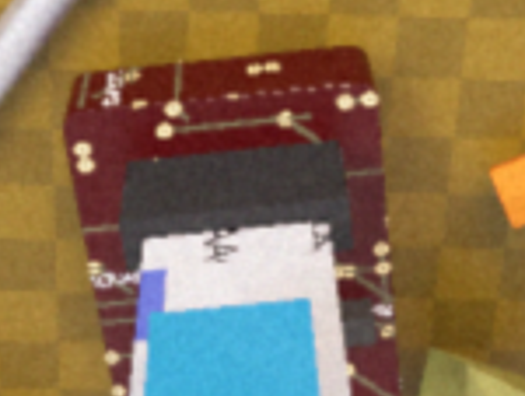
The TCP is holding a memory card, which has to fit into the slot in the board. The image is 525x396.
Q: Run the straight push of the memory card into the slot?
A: Yes. It's lined up and straight, so slide it straight in.
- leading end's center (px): (236, 236)
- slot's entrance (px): (236, 235)
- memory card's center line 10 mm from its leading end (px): (237, 286)
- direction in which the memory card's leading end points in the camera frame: [-0.01, -0.40, 0.92]
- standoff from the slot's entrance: 0.2 mm
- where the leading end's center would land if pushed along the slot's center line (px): (236, 235)
